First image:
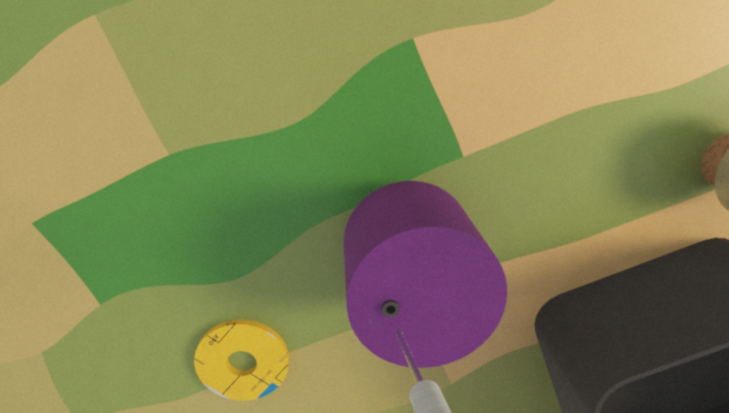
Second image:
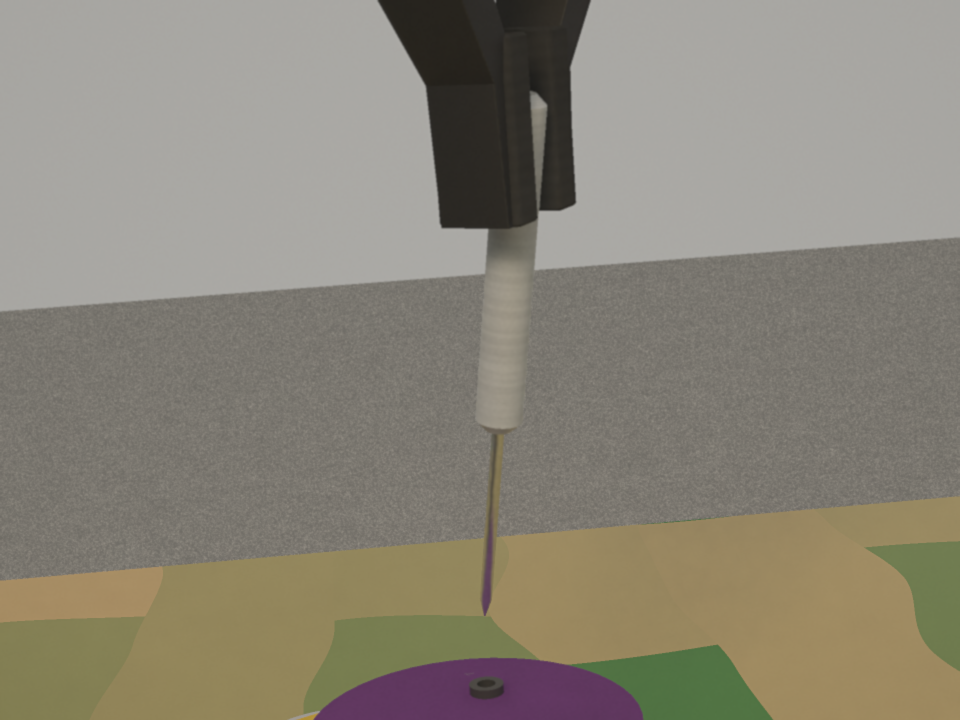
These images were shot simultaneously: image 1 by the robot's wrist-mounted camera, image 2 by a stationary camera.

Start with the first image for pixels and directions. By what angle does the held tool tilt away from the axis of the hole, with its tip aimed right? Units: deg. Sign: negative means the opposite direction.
-5.3
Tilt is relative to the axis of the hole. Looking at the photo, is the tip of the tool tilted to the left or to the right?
To the left.
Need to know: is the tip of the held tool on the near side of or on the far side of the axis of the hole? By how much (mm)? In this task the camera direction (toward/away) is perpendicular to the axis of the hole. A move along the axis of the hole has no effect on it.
1 mm to the near side
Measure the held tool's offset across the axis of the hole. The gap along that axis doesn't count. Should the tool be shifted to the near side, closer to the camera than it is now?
No
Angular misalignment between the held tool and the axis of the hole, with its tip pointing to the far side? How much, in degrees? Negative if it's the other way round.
7.9
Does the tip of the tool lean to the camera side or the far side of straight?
It leans to the far side, by 7.9°.
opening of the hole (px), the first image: (390, 309)
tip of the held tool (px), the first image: (397, 329)
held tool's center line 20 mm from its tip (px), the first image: (409, 356)
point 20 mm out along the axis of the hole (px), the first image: (396, 340)
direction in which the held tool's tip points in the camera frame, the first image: [-0.12, -0.20, 0.97]
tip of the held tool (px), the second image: (484, 615)
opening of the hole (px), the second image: (486, 683)
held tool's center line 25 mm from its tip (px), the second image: (493, 499)
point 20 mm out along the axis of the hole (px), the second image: (480, 589)
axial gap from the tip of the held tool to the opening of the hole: 15 mm
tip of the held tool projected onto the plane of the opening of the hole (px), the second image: (489, 685)
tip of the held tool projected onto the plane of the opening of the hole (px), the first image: (392, 307)
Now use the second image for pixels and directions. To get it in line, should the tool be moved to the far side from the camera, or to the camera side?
To the far side from the camera, 1 mm.
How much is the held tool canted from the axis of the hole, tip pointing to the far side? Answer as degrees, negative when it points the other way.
6.3
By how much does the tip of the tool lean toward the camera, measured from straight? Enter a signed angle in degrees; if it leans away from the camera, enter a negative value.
-6.3°
